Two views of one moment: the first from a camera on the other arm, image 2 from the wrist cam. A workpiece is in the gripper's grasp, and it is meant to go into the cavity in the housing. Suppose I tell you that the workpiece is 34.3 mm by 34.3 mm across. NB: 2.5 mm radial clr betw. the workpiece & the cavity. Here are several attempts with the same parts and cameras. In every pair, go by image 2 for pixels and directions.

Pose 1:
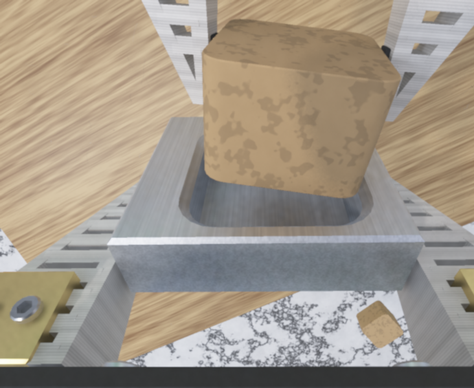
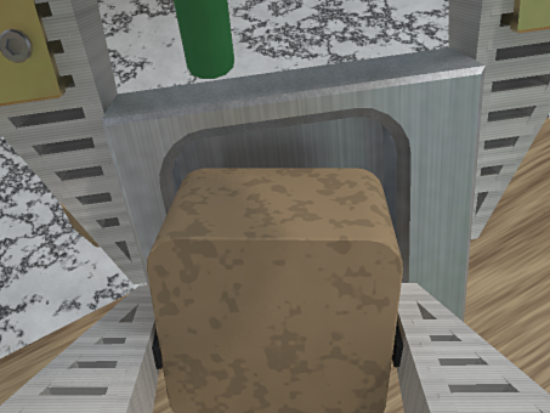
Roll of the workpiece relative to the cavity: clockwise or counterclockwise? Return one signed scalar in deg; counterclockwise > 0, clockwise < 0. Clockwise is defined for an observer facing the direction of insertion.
-6
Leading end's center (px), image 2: [281, 259]

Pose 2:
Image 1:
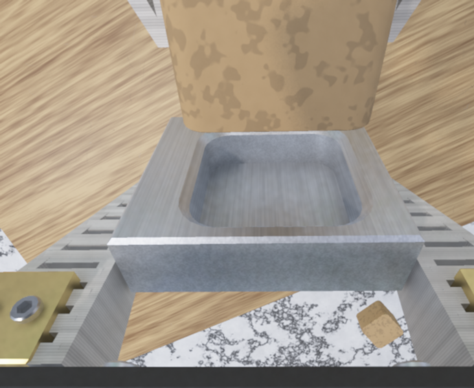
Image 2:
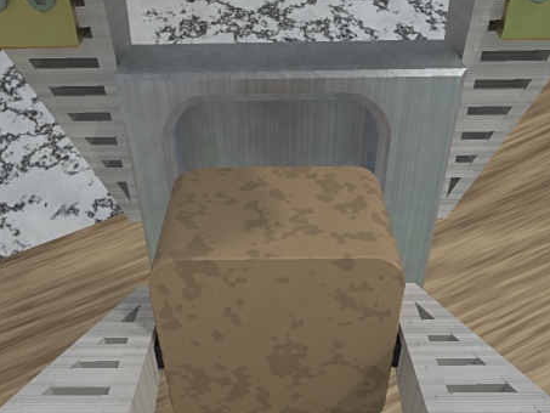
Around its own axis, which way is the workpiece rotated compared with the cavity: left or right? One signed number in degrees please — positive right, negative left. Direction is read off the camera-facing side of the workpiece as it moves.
0
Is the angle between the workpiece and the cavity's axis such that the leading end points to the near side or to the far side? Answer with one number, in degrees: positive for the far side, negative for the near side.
0
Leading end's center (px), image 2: [276, 254]

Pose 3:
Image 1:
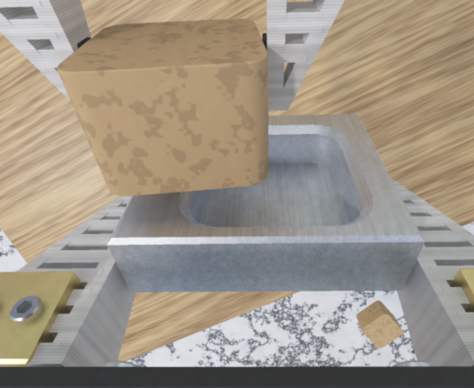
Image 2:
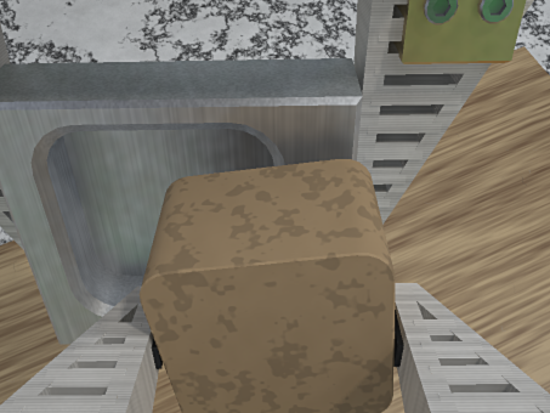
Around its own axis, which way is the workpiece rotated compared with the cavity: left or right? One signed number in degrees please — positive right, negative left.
-6
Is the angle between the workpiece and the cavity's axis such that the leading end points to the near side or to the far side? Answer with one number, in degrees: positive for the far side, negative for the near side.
0
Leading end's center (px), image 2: [276, 253]

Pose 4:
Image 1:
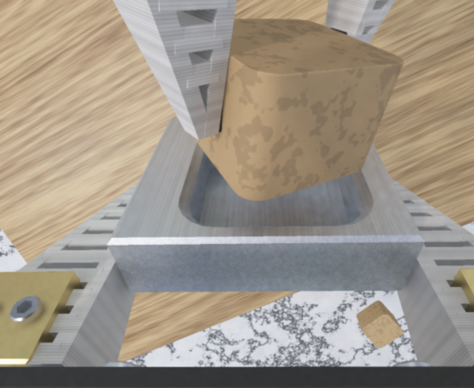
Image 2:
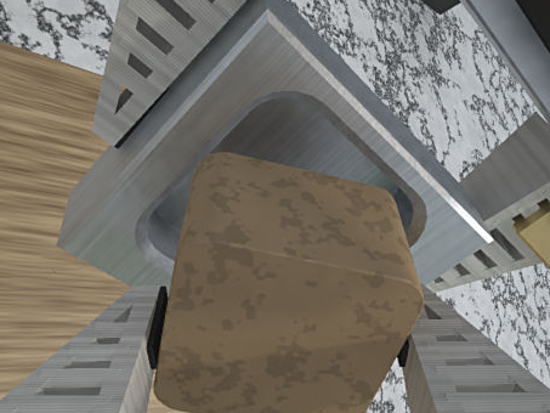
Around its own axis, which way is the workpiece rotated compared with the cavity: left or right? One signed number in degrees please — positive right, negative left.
-31
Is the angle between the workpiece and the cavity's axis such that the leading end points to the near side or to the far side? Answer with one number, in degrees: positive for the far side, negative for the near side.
6
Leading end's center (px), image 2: [278, 254]
